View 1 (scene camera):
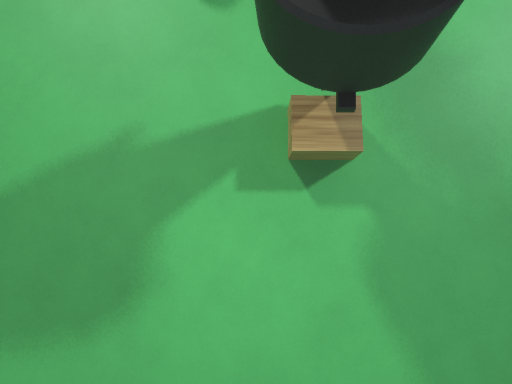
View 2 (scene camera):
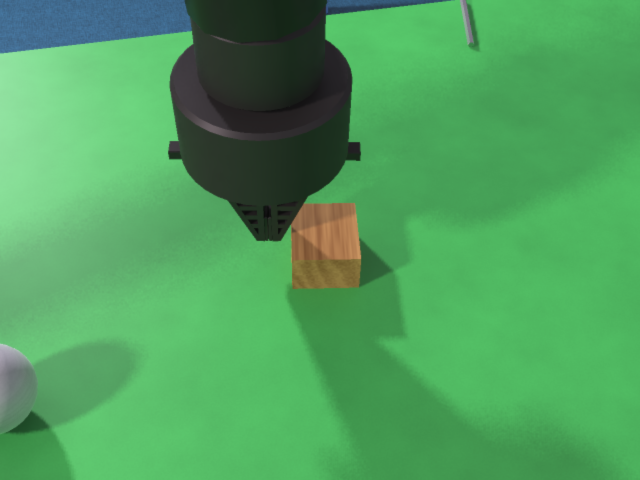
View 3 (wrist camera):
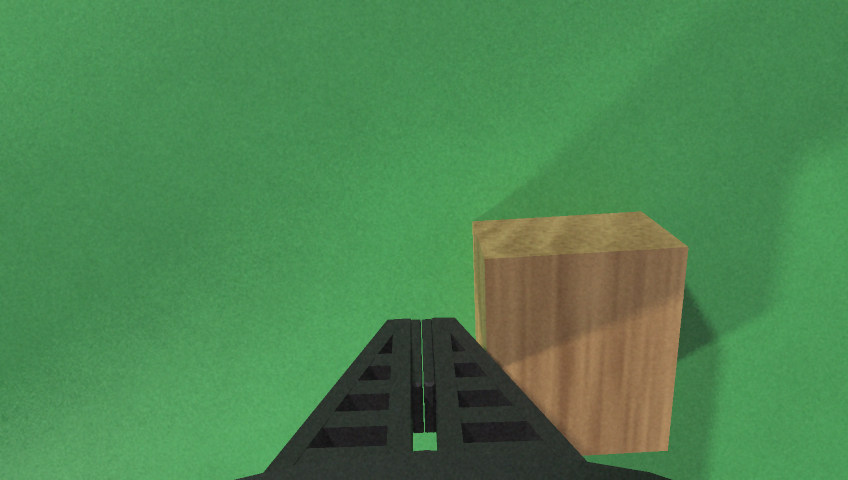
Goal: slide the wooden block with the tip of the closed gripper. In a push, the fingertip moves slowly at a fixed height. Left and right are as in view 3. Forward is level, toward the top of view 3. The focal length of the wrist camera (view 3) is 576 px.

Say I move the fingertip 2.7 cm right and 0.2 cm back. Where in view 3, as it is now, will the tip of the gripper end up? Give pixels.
(553, 347)

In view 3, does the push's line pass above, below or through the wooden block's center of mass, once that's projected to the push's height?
Through it

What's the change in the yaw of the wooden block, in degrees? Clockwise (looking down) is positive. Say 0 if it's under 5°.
0
